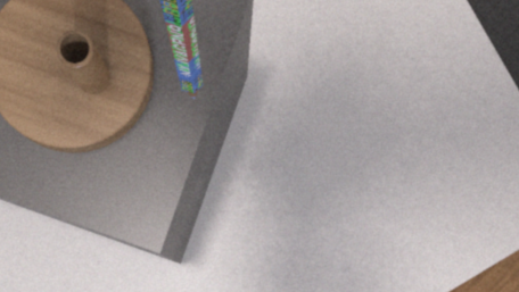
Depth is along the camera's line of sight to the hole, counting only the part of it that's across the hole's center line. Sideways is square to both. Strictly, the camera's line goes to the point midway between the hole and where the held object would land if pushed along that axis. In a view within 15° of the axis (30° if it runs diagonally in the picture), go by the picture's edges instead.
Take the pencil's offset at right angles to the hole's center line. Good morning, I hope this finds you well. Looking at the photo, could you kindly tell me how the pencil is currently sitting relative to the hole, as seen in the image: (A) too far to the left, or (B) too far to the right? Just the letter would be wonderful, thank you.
B
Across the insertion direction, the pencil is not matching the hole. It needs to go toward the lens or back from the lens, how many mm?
Back from the lens, 30.9 mm.
